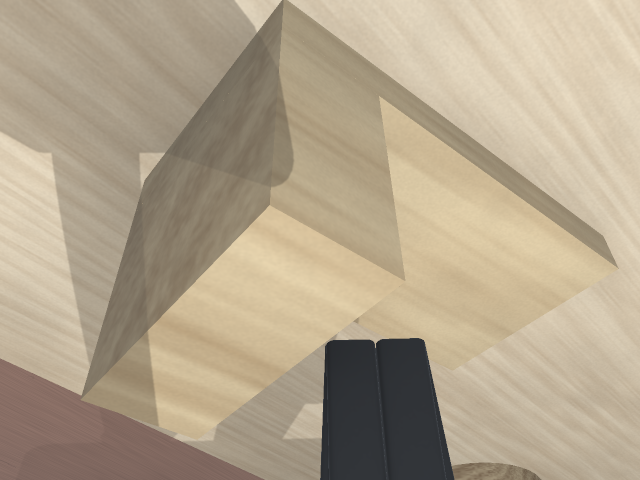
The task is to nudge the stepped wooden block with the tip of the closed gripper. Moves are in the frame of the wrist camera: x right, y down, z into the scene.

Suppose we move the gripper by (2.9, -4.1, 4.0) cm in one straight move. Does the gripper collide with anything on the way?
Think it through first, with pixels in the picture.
Path of the gripper's tip: (373, 365) to (472, 178)
Height above the table: 5.4 cm to -0.3 cm
After 4.8 cm, a finger hits the stepped wooden block at (459, 193).
Answer: Yes.
